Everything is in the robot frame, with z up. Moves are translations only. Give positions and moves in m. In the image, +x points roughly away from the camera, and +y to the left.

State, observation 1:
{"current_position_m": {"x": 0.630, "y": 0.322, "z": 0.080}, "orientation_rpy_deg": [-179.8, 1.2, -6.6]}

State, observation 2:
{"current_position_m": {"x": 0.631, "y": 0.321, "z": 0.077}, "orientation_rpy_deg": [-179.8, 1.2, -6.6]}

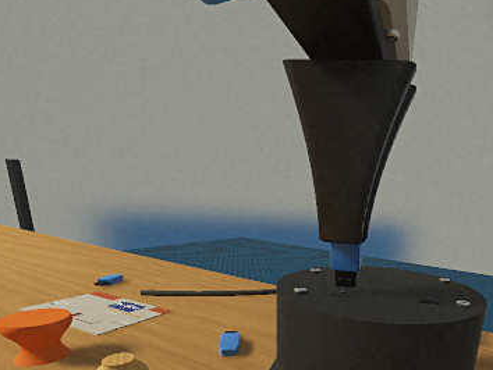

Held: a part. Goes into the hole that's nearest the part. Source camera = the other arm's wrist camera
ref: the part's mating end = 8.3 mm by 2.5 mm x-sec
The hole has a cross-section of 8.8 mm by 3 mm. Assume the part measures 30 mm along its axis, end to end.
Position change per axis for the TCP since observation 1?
{"x": 0.001, "y": -0.001, "z": -0.003}

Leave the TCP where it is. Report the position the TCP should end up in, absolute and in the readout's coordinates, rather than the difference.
{"x": 0.631, "y": 0.321, "z": 0.077}
